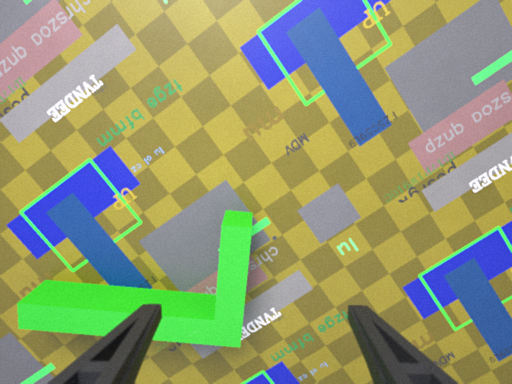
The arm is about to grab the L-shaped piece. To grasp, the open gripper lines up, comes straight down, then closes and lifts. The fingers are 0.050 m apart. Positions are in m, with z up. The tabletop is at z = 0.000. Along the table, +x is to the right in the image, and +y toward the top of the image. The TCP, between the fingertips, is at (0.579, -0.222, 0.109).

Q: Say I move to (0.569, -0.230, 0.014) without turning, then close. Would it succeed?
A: Yes.

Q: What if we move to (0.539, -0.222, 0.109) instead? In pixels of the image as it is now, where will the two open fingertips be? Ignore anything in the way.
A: (14, 310) and (200, 311)

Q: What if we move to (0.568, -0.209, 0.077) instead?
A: (150, 227) and (296, 228)

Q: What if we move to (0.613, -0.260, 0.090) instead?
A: (283, 380) and (430, 381)

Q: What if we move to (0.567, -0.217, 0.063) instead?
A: (161, 234) and (291, 235)

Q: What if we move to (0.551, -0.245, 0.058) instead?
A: (128, 294) and (247, 295)

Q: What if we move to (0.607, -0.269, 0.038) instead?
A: (261, 319) and (365, 320)

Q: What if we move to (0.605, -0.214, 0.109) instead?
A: (261, 282) and (450, 284)

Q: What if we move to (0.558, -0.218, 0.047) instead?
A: (150, 225) and (266, 225)
